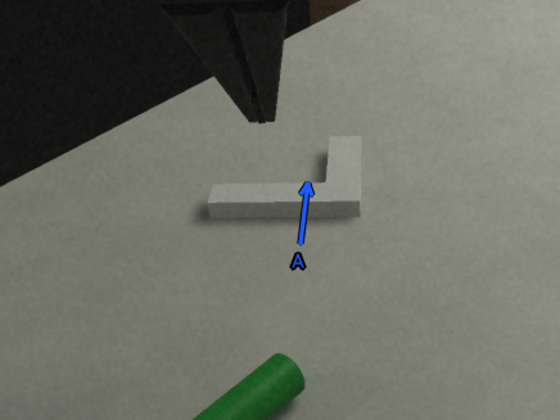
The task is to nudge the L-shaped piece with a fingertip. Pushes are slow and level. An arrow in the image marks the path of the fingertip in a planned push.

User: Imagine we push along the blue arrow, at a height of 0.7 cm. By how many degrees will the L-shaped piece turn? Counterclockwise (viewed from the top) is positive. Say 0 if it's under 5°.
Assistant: 0
